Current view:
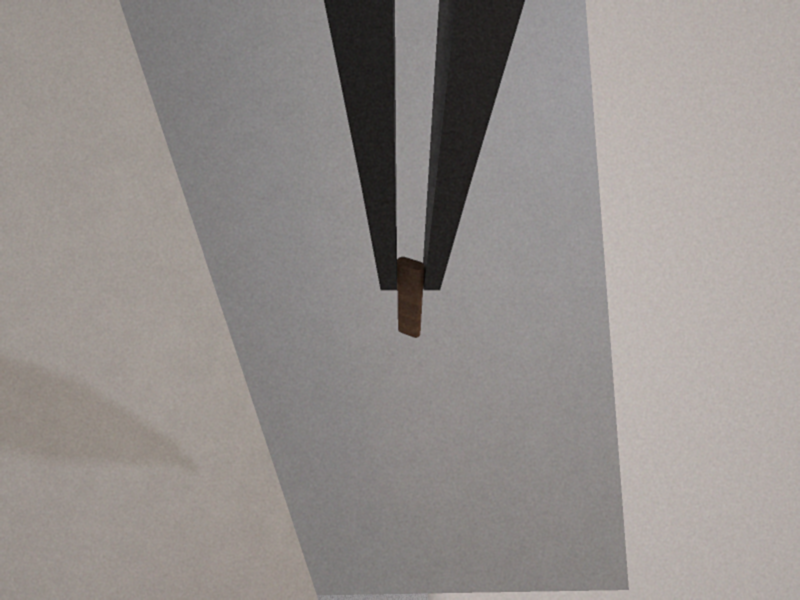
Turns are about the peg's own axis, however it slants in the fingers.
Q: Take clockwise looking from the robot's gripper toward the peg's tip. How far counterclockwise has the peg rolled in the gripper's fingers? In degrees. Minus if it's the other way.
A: -25
